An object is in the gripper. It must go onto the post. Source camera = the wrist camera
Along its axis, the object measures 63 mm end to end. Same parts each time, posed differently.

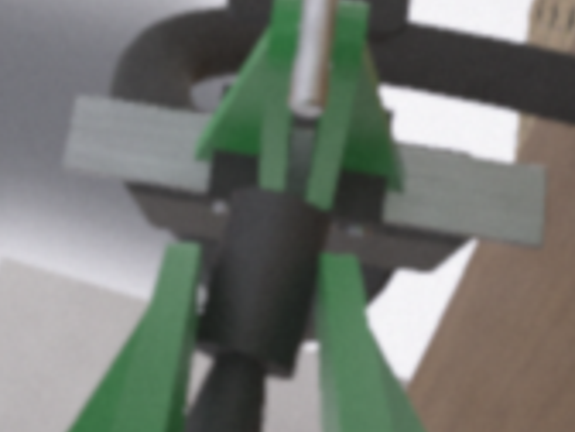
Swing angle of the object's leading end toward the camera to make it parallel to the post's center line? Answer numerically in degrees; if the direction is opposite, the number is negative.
0

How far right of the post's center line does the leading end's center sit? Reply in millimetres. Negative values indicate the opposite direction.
-2
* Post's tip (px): (306, 110)
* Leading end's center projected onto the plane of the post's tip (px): (295, 108)
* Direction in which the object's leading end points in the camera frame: [0.31, -0.85, 0.42]

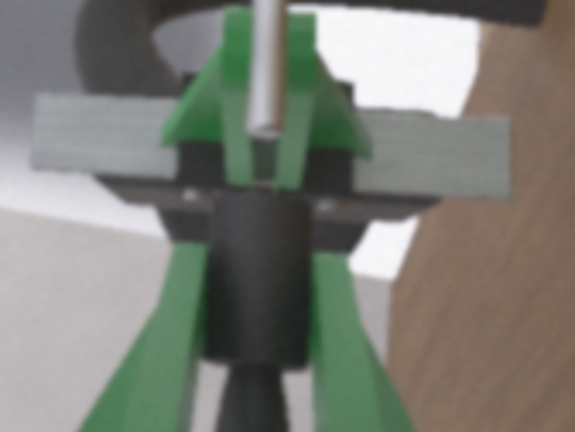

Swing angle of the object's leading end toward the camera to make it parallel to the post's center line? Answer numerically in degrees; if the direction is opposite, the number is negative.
0

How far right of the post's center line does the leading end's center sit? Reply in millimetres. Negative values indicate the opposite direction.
0

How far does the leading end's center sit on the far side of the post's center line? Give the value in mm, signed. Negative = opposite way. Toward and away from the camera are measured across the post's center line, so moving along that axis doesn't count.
0
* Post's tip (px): (265, 133)
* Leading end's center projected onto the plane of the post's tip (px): (265, 133)
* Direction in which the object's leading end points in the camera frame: [0.09, -0.91, 0.39]

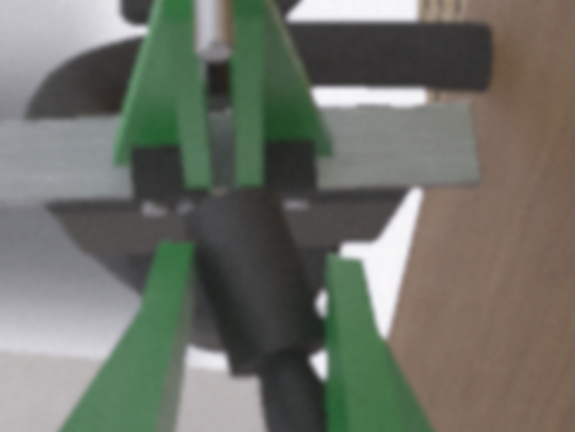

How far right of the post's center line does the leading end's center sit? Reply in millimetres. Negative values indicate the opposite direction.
1

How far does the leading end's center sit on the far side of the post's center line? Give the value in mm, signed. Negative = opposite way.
18
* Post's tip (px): (215, 53)
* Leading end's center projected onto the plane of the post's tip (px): (223, 106)
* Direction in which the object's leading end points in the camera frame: [-0.27, -0.82, 0.50]

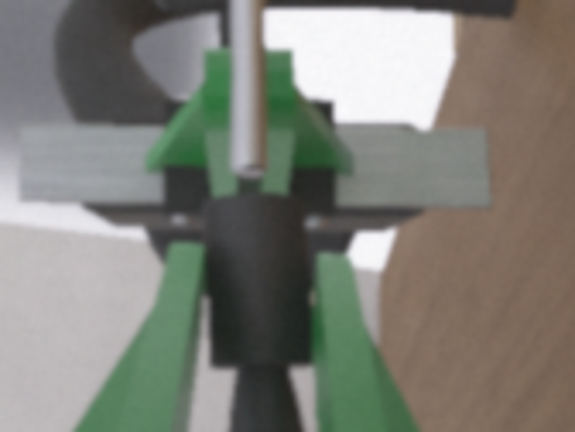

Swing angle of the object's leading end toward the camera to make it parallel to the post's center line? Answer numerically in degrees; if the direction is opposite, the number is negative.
-1

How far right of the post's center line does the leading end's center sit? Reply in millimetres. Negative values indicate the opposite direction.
0

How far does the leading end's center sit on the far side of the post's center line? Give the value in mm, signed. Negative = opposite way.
-7
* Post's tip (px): (249, 172)
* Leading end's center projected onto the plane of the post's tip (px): (252, 160)
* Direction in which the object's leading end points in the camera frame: [-0.01, -0.93, 0.38]

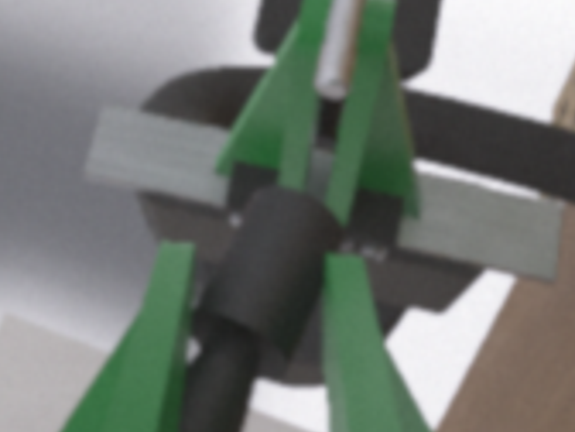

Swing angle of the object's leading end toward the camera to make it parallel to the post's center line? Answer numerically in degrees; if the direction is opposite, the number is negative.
11

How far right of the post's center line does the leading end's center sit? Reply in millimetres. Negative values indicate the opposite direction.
-1
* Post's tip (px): (331, 90)
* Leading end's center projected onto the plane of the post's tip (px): (324, 88)
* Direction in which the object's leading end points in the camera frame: [0.47, -0.65, 0.60]

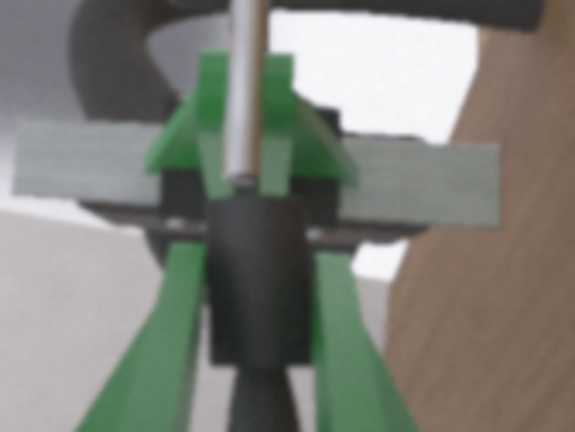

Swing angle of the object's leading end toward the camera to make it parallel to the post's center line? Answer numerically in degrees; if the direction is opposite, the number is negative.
-4

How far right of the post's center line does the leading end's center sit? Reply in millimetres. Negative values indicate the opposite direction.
2

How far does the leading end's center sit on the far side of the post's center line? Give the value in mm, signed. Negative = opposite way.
1
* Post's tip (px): (240, 181)
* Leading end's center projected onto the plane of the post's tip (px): (256, 184)
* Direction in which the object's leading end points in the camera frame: [0.00, -0.94, 0.33]

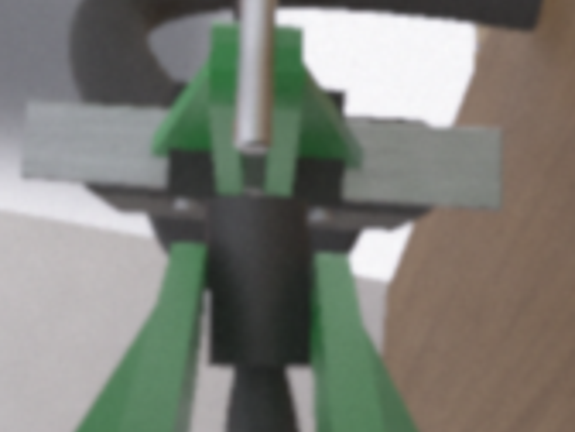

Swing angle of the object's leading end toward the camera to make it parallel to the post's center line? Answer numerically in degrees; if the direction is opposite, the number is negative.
-3

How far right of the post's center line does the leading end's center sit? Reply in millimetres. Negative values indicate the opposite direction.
1

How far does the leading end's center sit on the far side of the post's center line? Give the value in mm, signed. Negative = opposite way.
-1
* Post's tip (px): (252, 149)
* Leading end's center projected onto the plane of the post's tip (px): (258, 147)
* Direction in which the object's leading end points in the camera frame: [0.02, -0.94, 0.35]

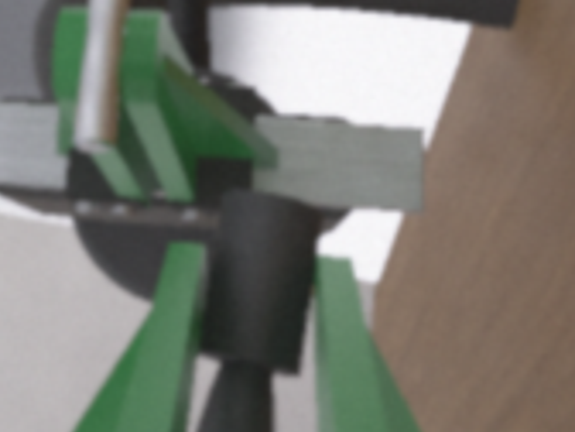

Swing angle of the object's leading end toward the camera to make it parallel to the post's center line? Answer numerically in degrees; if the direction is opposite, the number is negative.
-1

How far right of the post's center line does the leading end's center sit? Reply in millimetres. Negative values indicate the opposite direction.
25

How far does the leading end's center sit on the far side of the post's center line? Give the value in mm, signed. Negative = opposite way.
14
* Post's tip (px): (93, 147)
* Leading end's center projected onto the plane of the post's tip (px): (274, 189)
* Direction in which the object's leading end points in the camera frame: [0.21, -0.90, 0.37]
